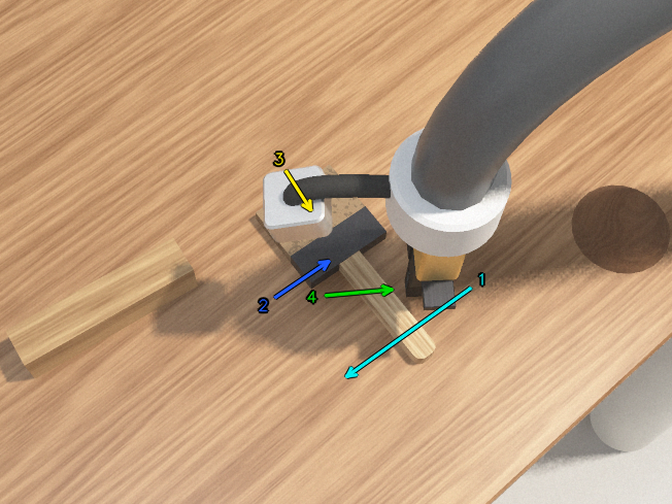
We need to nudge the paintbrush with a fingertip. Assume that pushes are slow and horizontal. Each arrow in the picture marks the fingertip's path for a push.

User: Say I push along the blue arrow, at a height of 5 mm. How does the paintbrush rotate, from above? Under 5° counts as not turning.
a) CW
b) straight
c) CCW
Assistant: b
